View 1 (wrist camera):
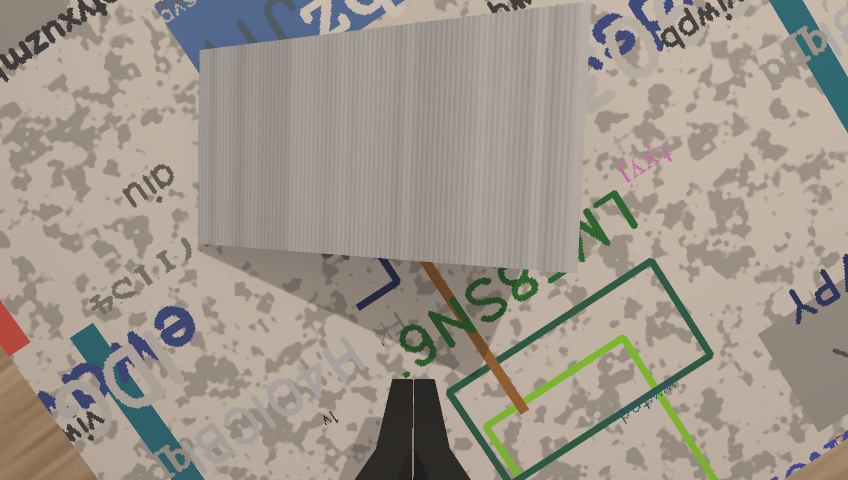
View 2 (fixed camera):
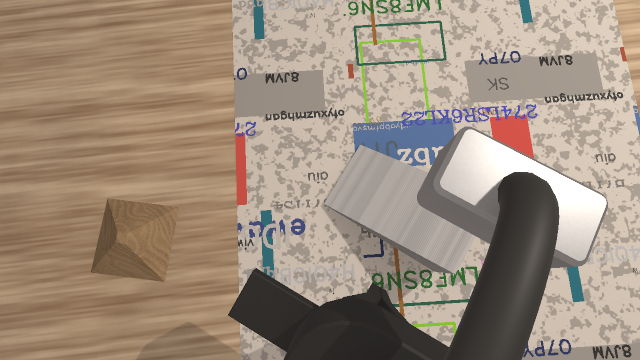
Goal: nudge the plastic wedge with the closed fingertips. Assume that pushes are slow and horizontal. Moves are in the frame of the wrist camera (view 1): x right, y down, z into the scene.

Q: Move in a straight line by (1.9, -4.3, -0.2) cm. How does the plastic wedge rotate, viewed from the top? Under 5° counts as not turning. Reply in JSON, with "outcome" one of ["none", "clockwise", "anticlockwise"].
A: {"outcome": "anticlockwise"}
